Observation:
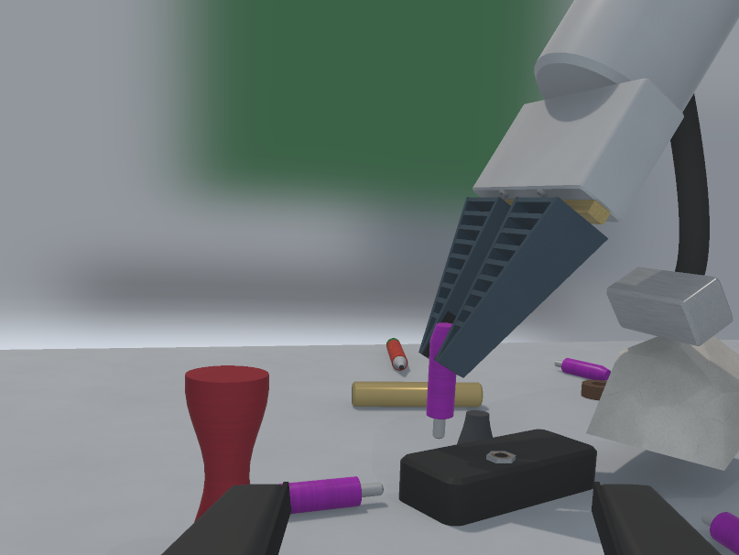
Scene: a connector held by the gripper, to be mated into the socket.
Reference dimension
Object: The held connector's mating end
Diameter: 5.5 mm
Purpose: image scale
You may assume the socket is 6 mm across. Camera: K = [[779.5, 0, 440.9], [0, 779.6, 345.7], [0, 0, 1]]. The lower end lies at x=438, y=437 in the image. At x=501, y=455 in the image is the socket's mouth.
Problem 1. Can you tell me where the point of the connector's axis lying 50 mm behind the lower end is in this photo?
x=445, y=330
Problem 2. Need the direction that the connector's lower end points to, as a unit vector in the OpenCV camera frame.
[-0.06, 0.96, 0.27]
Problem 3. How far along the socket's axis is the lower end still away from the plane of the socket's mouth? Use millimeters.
1.6 mm
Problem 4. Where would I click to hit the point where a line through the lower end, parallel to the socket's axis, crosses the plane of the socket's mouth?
x=438, y=440
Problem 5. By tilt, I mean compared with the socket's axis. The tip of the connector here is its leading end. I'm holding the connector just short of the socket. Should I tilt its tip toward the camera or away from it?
Toward the camera.
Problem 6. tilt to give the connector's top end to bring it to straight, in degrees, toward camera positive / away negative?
-6°
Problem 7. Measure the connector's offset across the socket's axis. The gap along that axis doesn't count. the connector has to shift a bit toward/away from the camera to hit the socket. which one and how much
toward, 15.8 mm
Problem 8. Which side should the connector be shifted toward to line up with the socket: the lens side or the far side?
the lens side
